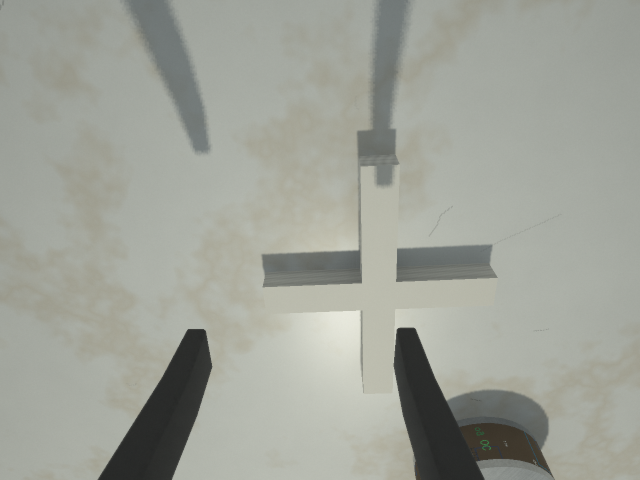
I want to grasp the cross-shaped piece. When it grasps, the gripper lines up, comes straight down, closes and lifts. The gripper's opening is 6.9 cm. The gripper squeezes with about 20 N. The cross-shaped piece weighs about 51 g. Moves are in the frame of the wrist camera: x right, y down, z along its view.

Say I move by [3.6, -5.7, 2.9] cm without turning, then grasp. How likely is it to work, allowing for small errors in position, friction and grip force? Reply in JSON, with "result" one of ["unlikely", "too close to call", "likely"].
{"result": "unlikely"}
